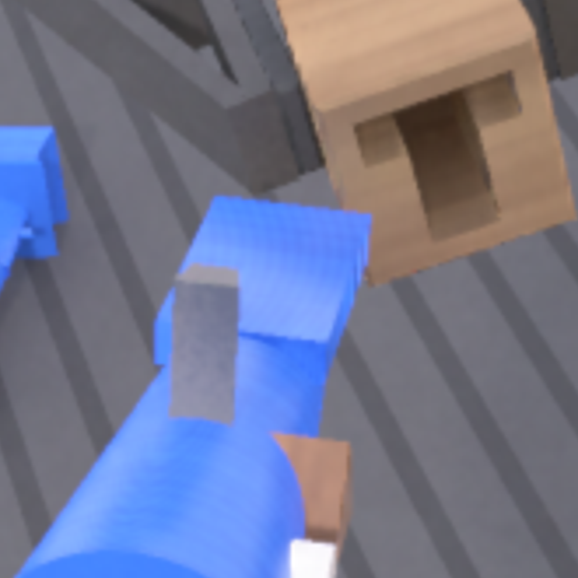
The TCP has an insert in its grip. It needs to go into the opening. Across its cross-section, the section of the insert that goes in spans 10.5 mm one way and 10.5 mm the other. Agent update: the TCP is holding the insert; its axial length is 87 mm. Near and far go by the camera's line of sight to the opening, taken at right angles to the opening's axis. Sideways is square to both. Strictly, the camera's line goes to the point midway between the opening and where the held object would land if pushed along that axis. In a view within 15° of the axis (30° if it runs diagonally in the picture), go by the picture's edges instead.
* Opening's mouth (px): (450, 166)
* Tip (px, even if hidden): (290, 273)
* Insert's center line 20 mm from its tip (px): (232, 419)
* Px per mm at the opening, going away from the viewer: 12.6
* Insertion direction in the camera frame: [-0.11, -0.66, 0.75]
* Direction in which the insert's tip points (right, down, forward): [0.24, -0.58, 0.78]
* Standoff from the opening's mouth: 3.6 mm
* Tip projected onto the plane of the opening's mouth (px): (281, 245)
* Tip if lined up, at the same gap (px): (461, 193)
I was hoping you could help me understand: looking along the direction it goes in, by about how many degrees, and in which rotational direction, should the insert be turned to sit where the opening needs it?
18.8° counterclockwise
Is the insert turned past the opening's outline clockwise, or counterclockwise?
clockwise
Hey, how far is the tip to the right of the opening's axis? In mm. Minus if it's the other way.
-12.5
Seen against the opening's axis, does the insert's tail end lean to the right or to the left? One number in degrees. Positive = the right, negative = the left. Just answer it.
-16.7
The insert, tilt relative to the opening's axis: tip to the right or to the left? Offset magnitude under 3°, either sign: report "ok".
Right
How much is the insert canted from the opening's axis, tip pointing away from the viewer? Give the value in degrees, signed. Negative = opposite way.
11.7
